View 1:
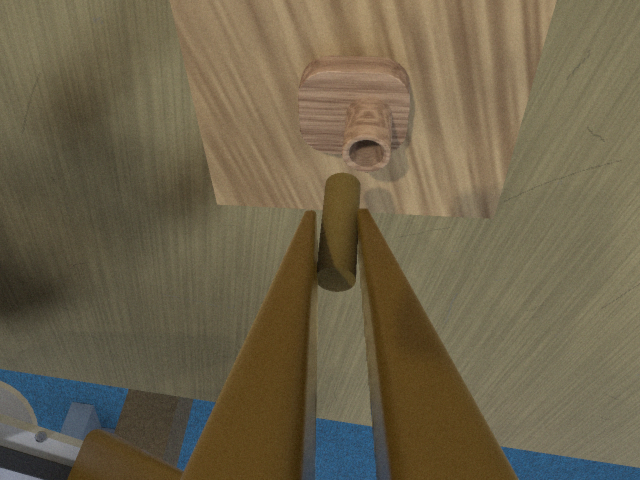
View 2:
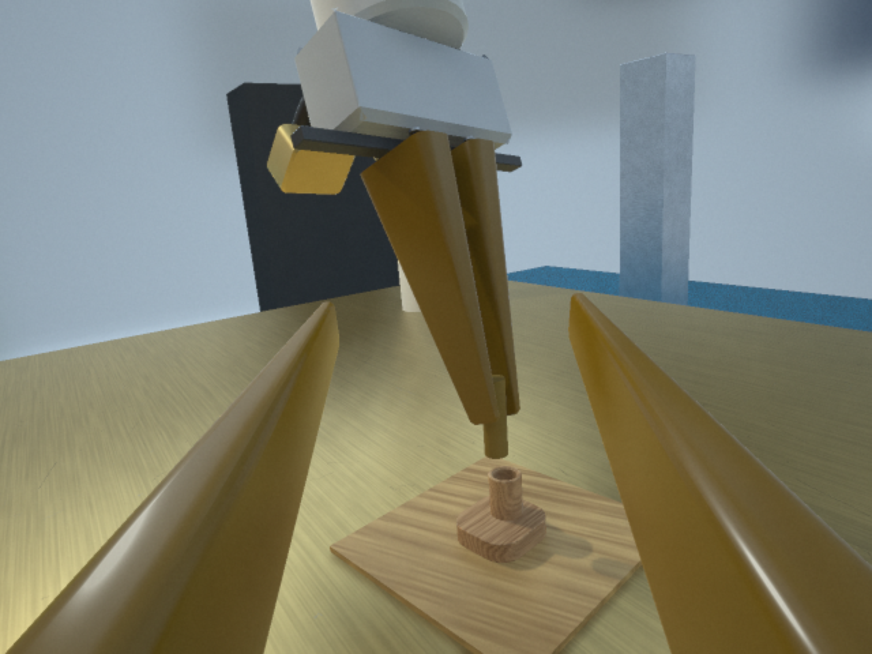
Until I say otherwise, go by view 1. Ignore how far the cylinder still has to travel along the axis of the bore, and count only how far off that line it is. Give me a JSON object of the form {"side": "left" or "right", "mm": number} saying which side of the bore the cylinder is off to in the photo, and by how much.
{"side": "left", "mm": 6.2}
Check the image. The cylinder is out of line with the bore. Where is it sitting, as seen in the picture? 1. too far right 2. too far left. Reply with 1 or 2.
2
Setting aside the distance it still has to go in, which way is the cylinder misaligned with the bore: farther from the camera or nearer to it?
Farther
